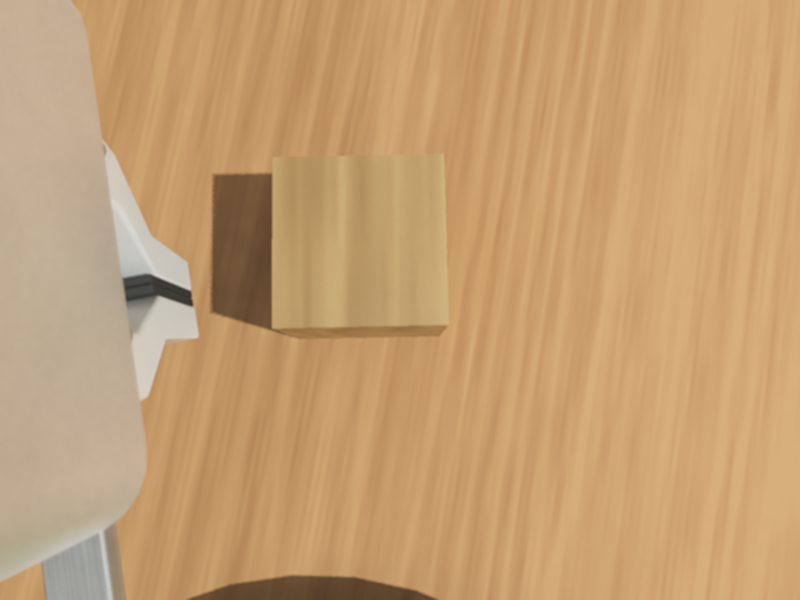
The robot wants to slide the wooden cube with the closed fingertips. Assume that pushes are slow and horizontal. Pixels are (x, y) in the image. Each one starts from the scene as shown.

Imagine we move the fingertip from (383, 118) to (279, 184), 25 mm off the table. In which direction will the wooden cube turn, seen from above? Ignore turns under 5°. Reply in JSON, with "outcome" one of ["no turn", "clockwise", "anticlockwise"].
{"outcome": "anticlockwise"}

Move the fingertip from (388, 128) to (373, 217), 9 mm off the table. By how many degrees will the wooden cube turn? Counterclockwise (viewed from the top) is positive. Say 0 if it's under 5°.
0

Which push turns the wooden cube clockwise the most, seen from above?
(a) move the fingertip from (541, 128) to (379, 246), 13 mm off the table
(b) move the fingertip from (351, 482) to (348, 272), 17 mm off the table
(b)
